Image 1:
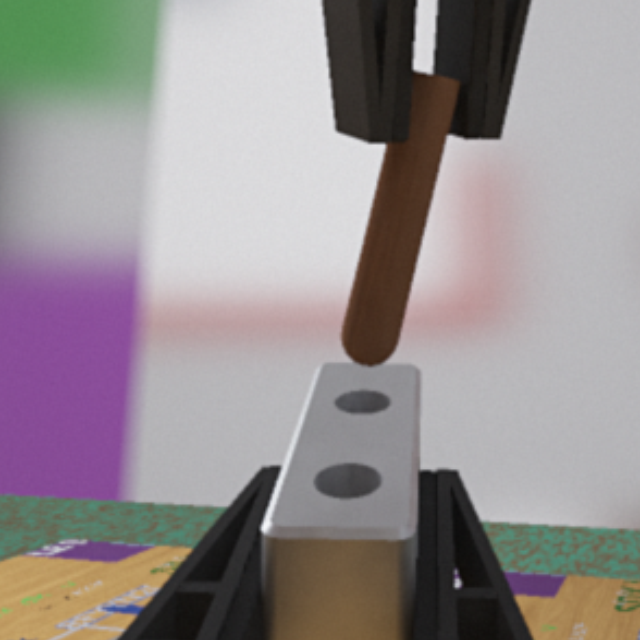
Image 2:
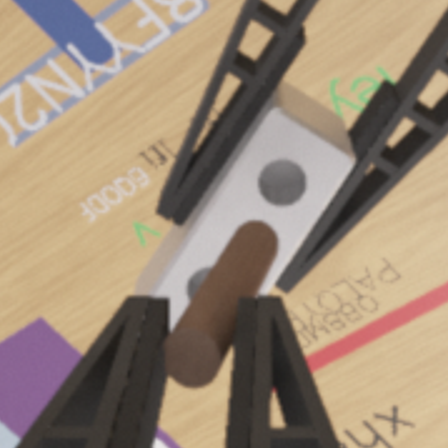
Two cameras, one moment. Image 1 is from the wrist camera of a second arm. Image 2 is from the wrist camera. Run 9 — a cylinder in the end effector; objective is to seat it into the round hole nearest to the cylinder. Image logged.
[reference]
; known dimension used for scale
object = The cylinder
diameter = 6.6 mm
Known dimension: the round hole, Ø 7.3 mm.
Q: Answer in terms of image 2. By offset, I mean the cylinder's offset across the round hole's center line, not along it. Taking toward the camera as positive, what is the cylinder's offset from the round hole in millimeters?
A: -2.9 mm
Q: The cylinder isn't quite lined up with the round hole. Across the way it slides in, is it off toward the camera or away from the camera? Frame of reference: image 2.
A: away
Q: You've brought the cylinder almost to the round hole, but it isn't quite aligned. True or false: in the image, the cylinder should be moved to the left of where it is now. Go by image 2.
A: False
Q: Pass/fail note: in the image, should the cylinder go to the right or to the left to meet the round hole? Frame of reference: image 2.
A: To the right
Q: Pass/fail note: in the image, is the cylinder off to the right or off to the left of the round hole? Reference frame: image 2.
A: Off to the left
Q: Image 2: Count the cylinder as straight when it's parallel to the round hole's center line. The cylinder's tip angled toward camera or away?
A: away
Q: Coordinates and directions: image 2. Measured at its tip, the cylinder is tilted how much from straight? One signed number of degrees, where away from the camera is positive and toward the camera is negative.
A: +4°
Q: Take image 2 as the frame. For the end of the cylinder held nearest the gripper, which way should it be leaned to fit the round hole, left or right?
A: right
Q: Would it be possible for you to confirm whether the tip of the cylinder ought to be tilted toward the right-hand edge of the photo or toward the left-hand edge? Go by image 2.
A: It ought to be tilted toward the left-hand edge.
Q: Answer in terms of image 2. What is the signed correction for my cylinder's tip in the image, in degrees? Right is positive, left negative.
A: -13°
